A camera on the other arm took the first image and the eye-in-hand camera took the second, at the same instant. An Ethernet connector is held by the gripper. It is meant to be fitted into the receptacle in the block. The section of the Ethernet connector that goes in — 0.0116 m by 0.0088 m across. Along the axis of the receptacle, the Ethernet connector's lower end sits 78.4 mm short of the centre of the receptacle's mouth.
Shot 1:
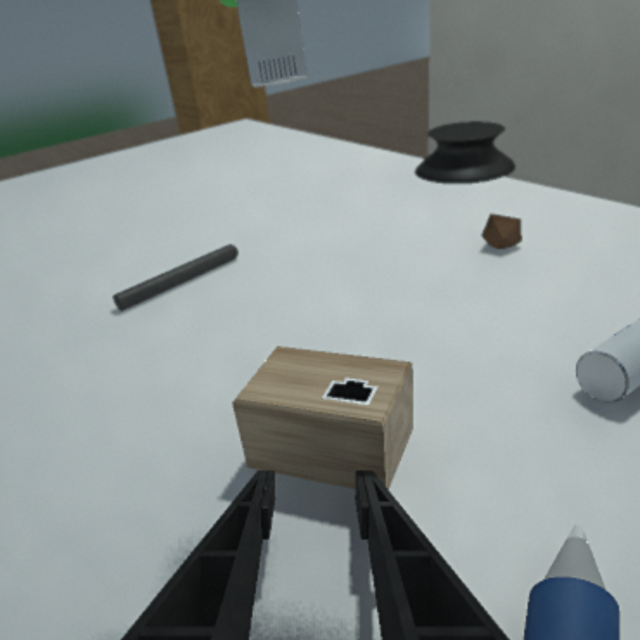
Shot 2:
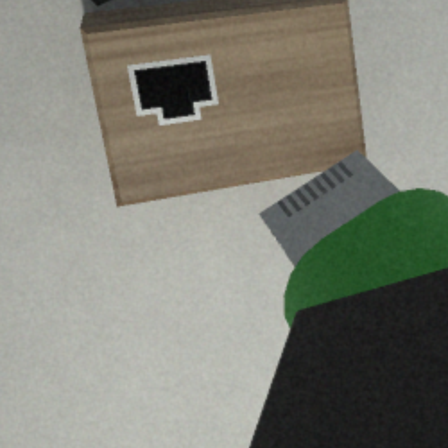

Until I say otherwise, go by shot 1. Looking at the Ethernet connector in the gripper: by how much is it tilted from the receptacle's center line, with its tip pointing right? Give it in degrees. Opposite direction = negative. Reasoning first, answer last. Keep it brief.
Tip at [280, 81]
10 mm back along its center line: [271, 25]
If it were straight, that would be at [273, 25]
The difference has a component of 2.5 px left
At about 4.98 px/mm, that's 2.5 / 4.98 = 0.5 mm
Its tail end leans asin(0.5 / 10) = 3° that way, so its tip points right
Final answer: +3
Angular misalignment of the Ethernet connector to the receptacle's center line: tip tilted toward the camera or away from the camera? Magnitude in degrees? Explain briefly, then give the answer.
If it were straight, the Ethernet connector would be seen about 82° from end-on
It's seen about 94° from end-on
Its tail end leans 94 - 82 = 12° away from the camera, so its tip points toward the camera
Final answer: Toward, 12°
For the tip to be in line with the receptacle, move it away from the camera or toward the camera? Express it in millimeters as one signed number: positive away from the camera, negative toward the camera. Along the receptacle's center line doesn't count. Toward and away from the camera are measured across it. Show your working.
Tip at [280, 81], receptacle at [349, 392]
Gap along the axis ≈ 78.4 mm
Pushed straight in, it lands at [318, 386]
Its miss has a component of 9.1 px away from the camera
Scale that way ≈ 2.02 px/mm
Offset = 9.1 / 2.02 = 4.5 mm
Final answer: -4.5
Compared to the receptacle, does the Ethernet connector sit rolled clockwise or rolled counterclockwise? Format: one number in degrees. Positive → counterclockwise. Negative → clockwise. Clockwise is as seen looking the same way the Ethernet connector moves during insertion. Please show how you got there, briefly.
Across its tip, its midline runs from [253, 86] to [307, 76]
Matched to the receptacle, that would run from [256, 86] to [305, 76]
So it's rolled about 23° counterclockwise
Final answer: +23
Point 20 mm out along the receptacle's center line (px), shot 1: [344, 330]
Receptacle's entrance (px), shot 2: [173, 85]
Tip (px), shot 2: [322, 204]
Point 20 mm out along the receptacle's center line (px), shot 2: [181, 106]
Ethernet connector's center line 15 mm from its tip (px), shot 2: [380, 272]
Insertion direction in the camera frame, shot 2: [-0.34, -0.27, 0.90]
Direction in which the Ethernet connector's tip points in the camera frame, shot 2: [-0.46, -0.40, 0.79]
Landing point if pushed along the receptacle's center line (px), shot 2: [232, 80]
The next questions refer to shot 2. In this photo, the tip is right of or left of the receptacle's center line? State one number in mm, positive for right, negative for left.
+9.9
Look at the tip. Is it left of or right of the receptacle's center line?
Right
